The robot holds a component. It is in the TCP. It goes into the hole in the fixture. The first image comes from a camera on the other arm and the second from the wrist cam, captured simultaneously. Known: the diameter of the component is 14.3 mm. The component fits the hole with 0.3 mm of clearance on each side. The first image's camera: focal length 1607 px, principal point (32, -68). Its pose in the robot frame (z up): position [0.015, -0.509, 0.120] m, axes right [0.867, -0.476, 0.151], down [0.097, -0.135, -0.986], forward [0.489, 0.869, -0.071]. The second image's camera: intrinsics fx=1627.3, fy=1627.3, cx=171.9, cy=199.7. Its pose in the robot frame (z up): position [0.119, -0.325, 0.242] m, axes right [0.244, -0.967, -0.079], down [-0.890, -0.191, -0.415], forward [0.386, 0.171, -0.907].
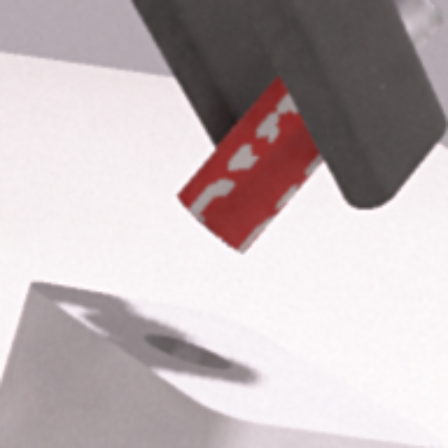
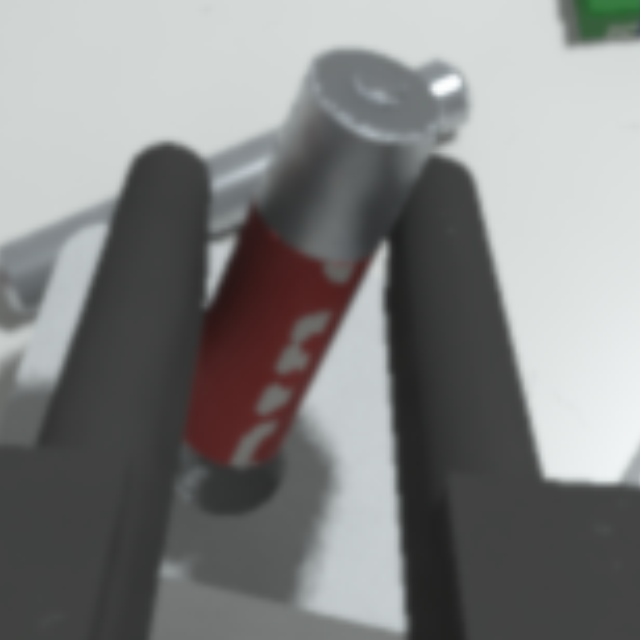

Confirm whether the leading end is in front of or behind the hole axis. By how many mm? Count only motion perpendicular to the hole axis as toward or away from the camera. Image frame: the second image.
in front, 4 mm
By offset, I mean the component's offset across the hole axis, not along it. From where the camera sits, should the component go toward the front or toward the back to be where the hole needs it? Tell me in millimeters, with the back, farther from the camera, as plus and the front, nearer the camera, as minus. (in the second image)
+4 mm
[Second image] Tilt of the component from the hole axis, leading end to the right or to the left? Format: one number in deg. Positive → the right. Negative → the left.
-18.0
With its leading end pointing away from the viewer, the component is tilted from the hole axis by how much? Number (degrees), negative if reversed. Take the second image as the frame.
-15.2
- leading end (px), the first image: (208, 225)
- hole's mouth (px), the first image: (187, 351)
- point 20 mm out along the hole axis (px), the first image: (223, 234)
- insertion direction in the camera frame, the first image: [-0.29, 0.96, -0.01]
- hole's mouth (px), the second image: (227, 461)
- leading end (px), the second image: (225, 419)
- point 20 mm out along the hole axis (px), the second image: (226, 390)
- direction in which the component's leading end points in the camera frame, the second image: [-0.27, 0.72, 0.63]
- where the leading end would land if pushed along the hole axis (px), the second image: (227, 492)
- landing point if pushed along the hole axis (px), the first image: (171, 350)
